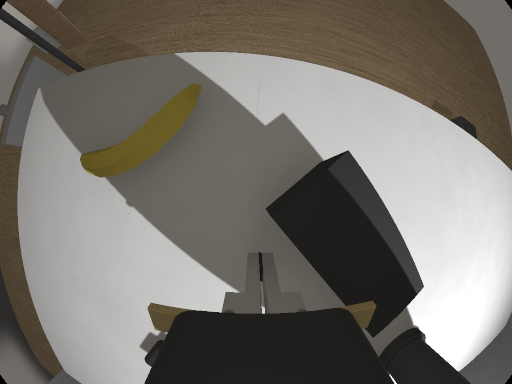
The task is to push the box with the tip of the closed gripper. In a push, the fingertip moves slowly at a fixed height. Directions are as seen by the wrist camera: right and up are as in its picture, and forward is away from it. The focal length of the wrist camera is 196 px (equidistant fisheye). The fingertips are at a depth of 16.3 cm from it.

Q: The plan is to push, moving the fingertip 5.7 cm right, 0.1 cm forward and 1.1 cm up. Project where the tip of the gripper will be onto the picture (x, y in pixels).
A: (323, 244)

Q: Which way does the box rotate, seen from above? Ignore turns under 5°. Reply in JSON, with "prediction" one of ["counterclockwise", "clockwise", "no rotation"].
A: {"prediction": "clockwise"}
